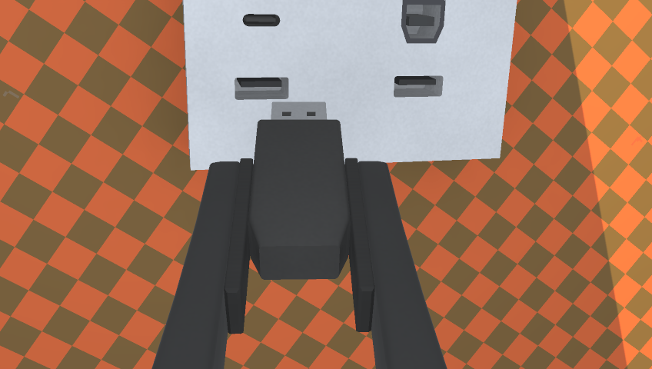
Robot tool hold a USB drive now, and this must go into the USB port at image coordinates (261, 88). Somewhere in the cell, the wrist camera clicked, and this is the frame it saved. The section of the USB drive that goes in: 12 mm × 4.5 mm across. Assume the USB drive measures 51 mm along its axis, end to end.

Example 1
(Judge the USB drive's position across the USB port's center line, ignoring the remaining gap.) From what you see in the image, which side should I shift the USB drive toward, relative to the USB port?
The left

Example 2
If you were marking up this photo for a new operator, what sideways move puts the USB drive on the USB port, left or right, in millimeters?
Left, 7.1 mm

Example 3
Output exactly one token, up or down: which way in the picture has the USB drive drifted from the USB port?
down

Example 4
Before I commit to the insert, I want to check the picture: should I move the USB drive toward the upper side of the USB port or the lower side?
Move it toward the upper side in the picture.

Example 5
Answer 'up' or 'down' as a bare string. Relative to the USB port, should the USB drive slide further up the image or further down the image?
up

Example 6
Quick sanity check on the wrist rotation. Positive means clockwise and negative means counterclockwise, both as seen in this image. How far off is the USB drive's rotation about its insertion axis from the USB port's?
-2°

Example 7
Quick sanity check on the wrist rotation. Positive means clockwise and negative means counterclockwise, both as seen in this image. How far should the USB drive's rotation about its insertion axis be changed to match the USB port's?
2°

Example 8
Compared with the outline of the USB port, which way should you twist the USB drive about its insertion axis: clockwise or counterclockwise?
Twist it clockwise.

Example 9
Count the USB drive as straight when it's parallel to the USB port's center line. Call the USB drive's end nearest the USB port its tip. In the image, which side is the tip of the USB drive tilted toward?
Right

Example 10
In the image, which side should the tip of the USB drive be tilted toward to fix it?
Left

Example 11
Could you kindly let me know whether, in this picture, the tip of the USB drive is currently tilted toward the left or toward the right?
The tip is tilted toward the right.

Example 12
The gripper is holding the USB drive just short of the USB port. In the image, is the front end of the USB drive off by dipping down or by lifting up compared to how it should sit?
up

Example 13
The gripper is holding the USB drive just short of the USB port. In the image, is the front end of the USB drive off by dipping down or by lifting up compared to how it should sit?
up
